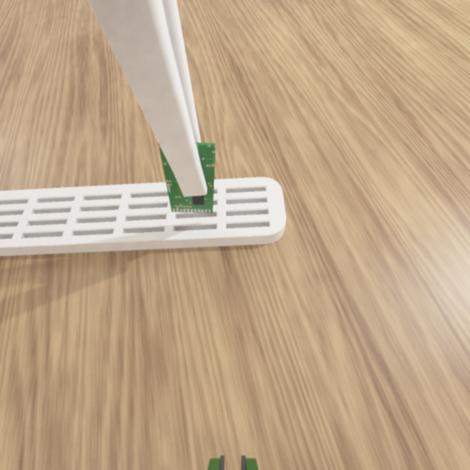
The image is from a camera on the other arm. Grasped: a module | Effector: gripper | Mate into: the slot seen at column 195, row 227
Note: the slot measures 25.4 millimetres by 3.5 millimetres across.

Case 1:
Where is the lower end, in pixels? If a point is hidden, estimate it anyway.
(192, 211)
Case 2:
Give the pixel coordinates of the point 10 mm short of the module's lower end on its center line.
(191, 201)
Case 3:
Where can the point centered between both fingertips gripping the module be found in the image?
(195, 184)
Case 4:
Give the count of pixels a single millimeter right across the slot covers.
1.7
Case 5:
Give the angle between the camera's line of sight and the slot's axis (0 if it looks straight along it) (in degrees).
35.5
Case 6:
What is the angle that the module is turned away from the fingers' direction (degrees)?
11.4
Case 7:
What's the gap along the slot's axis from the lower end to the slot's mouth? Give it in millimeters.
9 mm
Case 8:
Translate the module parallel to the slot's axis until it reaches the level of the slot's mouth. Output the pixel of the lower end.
(194, 220)
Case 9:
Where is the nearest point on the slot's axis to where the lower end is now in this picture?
(192, 218)
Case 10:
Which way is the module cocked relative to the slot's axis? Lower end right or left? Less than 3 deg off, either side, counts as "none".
left
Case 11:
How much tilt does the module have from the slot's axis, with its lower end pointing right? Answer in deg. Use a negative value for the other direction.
-5.9
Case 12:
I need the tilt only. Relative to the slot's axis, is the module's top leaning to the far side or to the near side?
near side
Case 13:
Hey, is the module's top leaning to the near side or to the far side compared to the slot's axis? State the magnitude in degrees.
7.4 deg to the near side
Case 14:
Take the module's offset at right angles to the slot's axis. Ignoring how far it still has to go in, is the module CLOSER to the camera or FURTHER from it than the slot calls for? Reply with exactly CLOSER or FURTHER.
FURTHER
